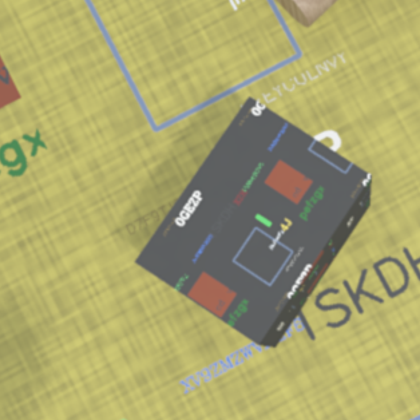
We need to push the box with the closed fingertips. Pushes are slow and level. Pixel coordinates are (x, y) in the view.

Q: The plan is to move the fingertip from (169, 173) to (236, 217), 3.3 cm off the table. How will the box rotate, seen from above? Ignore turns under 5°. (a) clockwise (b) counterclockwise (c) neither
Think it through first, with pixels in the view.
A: In the view, it goes mostly right.
The center of mass is at (263, 231). Projected to the push's height, it's at (266, 234).
The push's line passes through the center of mass.
Pushing right, through the center of mass, slides it with almost no turn.
Answer: c
